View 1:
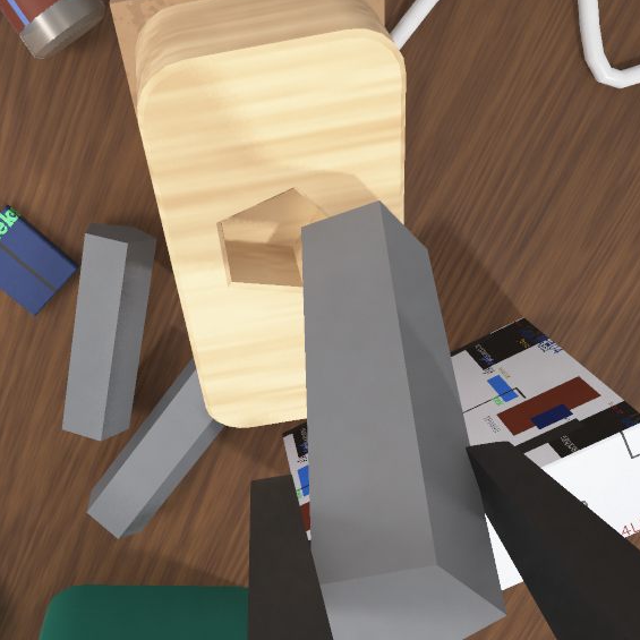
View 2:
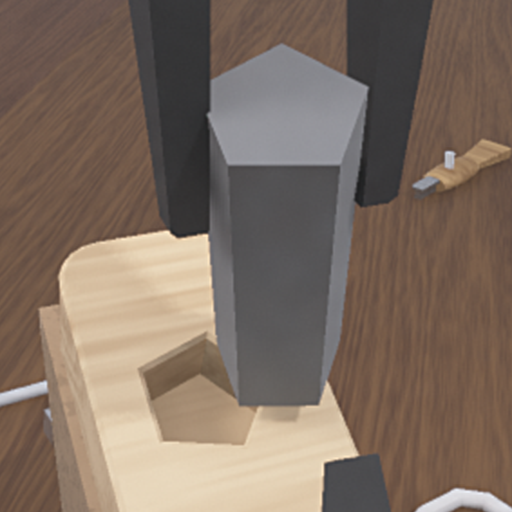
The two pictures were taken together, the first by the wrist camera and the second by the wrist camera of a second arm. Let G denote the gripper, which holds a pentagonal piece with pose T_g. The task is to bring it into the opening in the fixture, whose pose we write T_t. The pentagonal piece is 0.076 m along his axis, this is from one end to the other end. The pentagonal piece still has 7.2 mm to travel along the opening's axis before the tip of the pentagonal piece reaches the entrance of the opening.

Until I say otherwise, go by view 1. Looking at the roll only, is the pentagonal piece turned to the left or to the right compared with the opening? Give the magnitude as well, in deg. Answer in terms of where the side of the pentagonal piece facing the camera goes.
0°
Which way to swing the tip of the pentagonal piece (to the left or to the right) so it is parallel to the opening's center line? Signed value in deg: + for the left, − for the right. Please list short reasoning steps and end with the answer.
Tip at [358, 254]
50 mm back along its center line: [381, 454]
If it were straight, that would be at [430, 450]
The difference has a component of 48.6 px to the left
At about 6.5 px/mm, that's 48.6 / 6.5 = 7.5 mm
Its rear end leans asin(7.5 / 50) = 9° that way, so its tip points to the right
=> 9
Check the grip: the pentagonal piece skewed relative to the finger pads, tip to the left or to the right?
Right
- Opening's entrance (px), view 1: [279, 246]
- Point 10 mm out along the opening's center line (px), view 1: [287, 276]
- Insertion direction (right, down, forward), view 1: [-0.08, -0.66, 0.75]
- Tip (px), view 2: [278, 358]
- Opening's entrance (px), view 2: [205, 392]
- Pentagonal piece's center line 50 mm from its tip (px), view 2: [281, 213]
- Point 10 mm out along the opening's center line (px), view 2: [210, 367]
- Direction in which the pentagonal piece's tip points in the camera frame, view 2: [-0.01, 0.59, 0.81]
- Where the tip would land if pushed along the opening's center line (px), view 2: [273, 375]
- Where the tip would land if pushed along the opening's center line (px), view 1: [350, 233]
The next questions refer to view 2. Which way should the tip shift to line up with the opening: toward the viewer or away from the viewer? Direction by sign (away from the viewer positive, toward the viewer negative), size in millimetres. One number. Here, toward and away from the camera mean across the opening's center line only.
-7.8
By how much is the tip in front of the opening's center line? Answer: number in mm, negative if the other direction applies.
-7.8
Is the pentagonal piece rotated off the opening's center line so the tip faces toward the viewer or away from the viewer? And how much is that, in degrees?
Away, 4°
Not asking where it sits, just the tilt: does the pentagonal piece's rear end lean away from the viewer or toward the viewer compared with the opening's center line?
Toward
